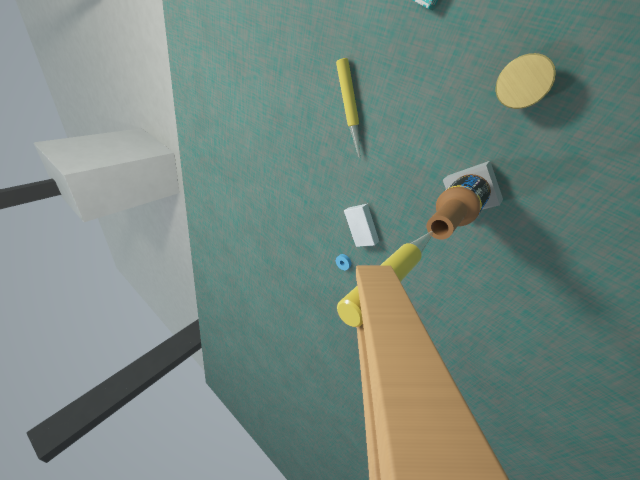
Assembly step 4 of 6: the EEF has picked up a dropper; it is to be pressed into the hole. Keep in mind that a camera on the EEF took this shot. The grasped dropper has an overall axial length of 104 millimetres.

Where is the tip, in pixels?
(432, 232)
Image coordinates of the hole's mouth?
(439, 227)
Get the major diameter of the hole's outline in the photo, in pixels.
18
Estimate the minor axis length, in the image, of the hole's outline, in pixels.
15
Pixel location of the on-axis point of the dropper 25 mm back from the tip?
(418, 245)
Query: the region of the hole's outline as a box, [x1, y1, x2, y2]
[430, 219, 448, 235]
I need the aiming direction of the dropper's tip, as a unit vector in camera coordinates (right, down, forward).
[0.62, -0.35, 0.70]
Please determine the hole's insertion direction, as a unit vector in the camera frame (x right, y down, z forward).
[0.61, -0.41, 0.67]
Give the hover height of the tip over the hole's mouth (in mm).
18.3
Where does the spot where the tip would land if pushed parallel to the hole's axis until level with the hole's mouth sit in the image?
(440, 222)
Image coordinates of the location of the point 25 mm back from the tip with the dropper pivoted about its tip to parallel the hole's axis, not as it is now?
(418, 248)
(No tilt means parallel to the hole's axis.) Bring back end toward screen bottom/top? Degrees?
Toward screen bottom, 4°
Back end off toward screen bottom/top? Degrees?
Toward screen top, 4°
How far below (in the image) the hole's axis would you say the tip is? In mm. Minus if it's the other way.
-4.1
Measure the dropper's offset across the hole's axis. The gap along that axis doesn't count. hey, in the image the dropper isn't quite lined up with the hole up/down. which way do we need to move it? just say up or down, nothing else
down
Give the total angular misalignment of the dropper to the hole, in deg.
4
